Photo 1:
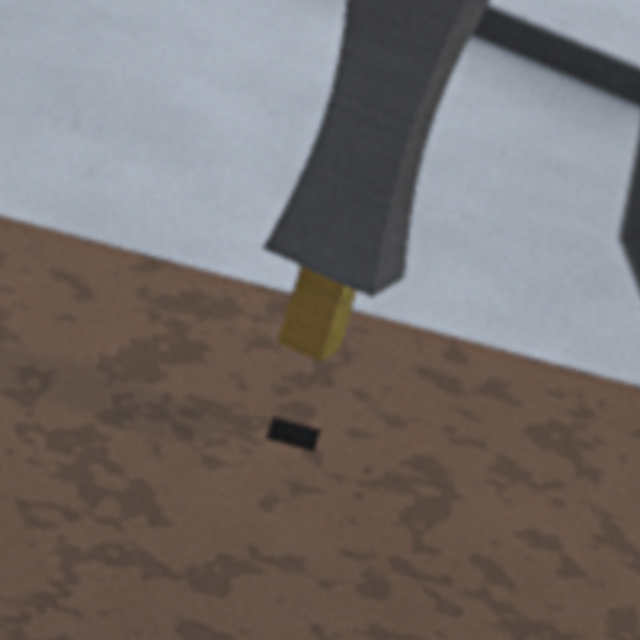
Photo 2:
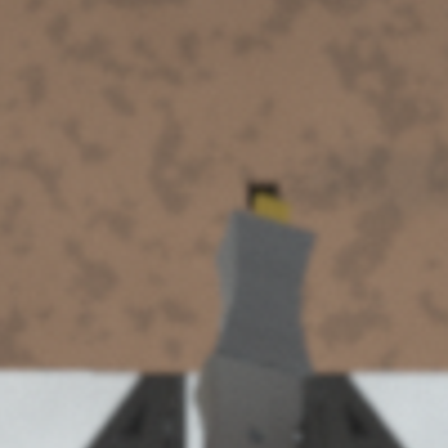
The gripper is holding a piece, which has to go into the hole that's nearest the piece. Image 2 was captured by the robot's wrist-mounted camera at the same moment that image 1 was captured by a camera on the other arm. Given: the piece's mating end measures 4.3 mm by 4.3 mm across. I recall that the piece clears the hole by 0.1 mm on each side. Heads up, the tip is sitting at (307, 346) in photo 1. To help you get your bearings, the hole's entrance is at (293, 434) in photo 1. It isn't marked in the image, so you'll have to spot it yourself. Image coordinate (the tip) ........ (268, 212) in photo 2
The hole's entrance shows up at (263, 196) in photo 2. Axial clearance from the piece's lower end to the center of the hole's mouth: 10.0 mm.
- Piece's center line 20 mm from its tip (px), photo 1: (372, 138)
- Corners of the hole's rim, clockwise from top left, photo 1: (273, 416), (321, 429), (314, 452), (265, 439)
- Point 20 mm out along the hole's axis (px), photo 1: (339, 236)
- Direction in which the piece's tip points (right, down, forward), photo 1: [-0.23, 0.93, 0.27]
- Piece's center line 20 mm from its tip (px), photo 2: (261, 303)
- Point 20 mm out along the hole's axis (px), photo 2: (266, 265)
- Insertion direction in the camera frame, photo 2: [0.01, -0.53, 0.85]
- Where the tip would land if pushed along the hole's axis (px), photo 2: (267, 180)
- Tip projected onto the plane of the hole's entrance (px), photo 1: (284, 444)
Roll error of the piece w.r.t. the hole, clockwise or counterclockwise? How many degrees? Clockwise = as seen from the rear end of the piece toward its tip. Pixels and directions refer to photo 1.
Hard to tell from this view: somewhere between 37 deg clockwise and 6 deg clockwise. A closer look or another angle would help.
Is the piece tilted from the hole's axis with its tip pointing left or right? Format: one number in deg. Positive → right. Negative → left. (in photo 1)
-4
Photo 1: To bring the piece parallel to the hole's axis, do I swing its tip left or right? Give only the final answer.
Right
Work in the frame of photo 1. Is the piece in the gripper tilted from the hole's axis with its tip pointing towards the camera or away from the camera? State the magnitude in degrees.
5 deg towards
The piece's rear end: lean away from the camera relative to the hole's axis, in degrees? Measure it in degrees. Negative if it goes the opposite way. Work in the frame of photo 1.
+5
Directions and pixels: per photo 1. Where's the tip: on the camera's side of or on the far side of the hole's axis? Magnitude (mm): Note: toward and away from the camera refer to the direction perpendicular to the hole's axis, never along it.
2 mm to the camera's side
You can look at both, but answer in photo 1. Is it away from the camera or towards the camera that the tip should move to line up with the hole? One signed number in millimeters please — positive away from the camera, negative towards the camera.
+2
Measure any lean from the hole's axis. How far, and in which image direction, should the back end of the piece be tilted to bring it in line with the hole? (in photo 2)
4° to the right
